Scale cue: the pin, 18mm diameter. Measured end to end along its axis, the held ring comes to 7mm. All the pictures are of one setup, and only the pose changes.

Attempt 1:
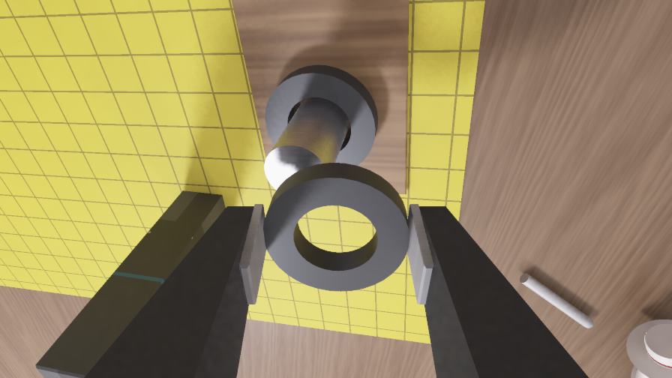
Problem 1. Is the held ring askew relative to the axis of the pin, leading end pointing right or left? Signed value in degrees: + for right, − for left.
-6

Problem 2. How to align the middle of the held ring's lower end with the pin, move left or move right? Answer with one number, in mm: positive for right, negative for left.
-15
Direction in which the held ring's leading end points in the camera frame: [0.07, -0.54, 0.84]
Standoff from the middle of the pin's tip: 8 mm

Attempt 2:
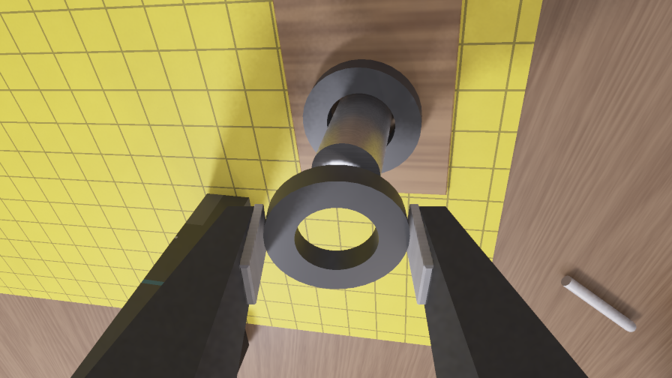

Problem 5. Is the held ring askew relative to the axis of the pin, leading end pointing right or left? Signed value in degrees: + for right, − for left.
-11
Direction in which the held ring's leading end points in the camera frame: [0.00, -0.59, 0.81]
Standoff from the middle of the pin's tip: 5 mm

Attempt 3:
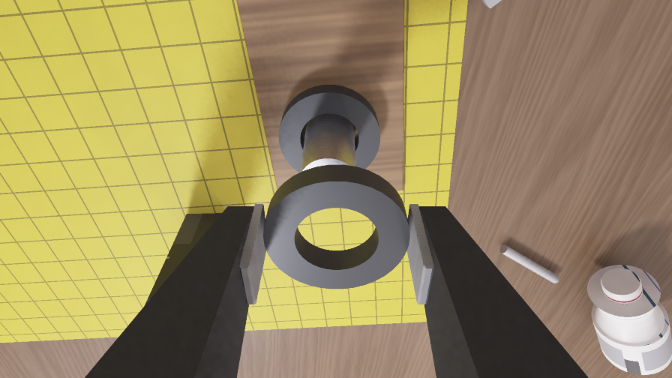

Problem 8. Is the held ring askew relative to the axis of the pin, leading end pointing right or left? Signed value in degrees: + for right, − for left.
0

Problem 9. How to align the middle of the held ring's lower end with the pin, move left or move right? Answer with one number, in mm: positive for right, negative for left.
-3
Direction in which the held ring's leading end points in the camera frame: [0.00, -0.59, 0.81]
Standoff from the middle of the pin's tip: 21 mm

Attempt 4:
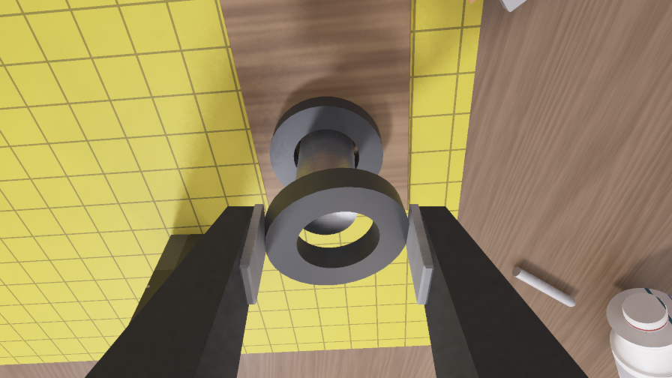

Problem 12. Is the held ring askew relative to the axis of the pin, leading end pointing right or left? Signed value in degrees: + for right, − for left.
-8

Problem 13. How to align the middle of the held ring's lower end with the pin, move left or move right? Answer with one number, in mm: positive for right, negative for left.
-3
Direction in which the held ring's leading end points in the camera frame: [-0.14, -0.65, 0.74]
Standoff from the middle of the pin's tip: 4 mm

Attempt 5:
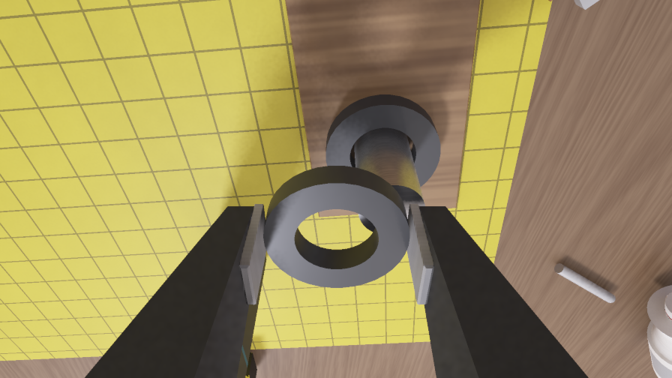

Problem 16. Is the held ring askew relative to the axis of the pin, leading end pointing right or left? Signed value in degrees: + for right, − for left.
0

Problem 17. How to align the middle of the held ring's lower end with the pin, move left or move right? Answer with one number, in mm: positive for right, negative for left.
15
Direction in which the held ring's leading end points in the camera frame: [0.00, -0.61, 0.79]
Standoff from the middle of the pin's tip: 3 mm

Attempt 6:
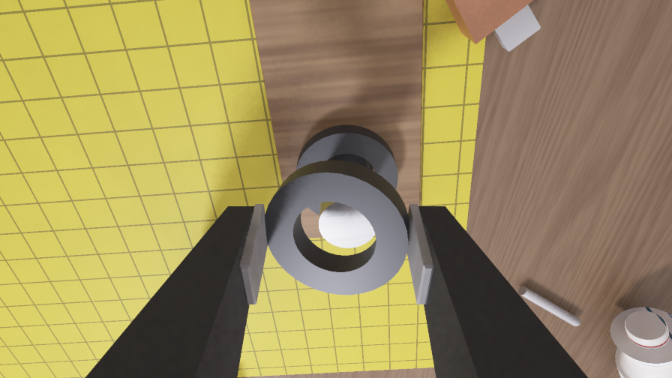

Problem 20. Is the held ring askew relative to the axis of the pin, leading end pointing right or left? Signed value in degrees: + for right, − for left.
11

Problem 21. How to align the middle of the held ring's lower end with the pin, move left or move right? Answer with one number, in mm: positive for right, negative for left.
3
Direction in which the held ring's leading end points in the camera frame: [0.20, -0.46, 0.86]
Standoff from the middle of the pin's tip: 12 mm

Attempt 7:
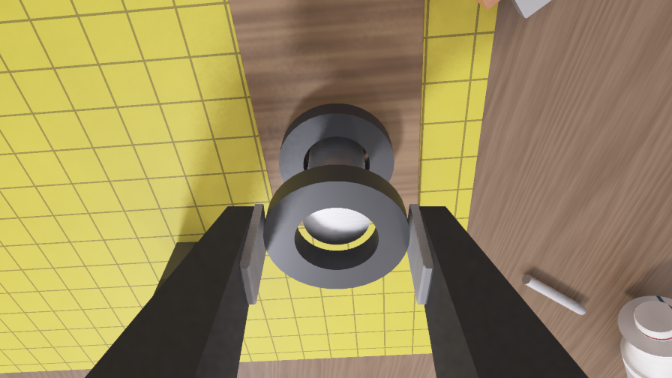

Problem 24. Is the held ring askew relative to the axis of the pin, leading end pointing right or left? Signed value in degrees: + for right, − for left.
0

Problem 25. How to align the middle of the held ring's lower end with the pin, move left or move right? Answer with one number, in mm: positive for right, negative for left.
0
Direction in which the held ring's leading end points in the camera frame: [0.00, -0.59, 0.81]
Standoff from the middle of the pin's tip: 1 mm

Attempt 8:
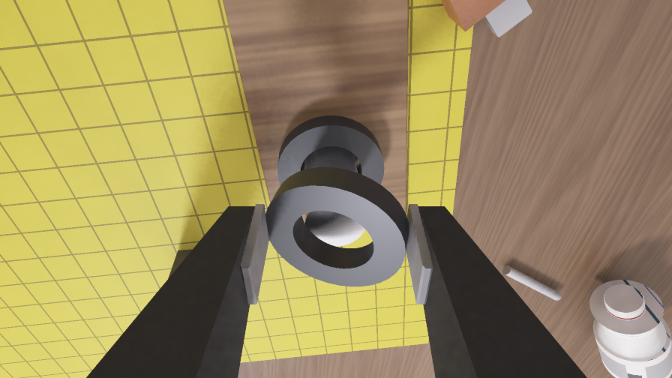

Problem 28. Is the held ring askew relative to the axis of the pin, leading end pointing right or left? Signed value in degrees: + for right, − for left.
19

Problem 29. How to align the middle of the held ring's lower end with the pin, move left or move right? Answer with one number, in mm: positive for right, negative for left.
-1
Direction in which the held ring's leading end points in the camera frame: [0.26, -0.64, 0.72]
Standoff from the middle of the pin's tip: 8 mm
